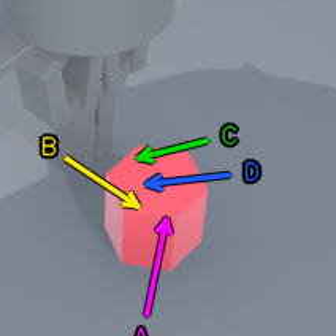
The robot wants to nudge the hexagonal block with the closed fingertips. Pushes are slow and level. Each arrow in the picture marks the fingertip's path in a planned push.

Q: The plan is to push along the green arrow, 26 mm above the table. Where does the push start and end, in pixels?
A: From (206, 140) to (138, 158)

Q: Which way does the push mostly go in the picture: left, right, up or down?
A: left

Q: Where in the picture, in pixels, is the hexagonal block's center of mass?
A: (154, 208)

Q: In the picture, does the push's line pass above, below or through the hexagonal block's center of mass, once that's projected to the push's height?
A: Above it

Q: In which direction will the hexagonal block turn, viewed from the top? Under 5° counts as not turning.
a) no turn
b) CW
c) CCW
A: c
